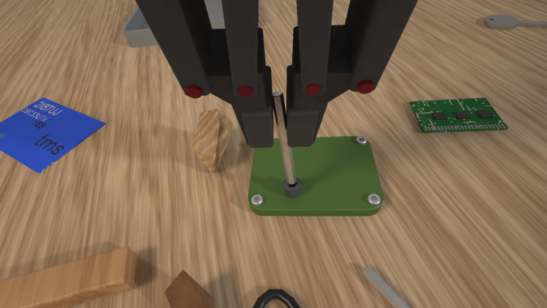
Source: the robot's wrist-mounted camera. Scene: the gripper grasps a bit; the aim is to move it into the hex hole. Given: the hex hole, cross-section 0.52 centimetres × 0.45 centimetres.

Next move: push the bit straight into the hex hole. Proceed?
Not yet. Tilt the bit's tail end 4° right and 6° to the near side, pivoting on its bottom. Turn it 3° clockwise, as seen from its tail end. Move the bit 0.8 mm to the far side. Then guide it straight in.
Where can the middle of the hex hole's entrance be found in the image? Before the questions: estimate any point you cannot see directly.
(292, 183)
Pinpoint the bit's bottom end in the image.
(291, 181)
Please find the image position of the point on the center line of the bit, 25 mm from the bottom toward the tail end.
(285, 143)
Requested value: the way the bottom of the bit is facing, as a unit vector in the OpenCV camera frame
[0.16, 0.73, 0.66]
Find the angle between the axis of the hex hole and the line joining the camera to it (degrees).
37°
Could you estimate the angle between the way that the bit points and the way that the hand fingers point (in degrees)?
24°
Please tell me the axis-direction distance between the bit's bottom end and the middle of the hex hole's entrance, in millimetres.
2.7 mm
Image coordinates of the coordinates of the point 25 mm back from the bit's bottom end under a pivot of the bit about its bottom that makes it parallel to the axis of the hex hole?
(289, 146)
